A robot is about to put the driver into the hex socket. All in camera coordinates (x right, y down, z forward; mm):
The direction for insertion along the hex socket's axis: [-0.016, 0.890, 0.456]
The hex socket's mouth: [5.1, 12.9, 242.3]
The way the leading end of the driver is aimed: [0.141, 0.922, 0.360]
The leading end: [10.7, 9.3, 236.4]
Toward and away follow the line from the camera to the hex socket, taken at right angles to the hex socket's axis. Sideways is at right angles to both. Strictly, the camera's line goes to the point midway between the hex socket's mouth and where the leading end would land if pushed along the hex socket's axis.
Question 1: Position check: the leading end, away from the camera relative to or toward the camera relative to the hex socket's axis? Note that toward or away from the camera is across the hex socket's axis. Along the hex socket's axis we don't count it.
Toward
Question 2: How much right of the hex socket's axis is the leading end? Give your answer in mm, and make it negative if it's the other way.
5.7
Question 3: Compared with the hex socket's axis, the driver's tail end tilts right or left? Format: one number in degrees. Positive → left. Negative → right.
9.3
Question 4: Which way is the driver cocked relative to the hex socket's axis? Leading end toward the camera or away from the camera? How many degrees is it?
Toward, 5.4°
